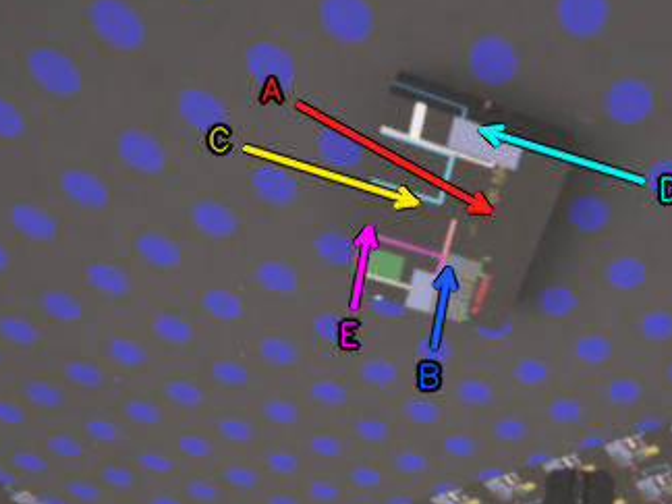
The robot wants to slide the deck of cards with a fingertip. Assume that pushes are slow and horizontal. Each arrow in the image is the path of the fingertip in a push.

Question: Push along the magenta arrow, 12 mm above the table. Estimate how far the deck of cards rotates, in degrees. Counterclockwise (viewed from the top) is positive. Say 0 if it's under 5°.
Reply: -19
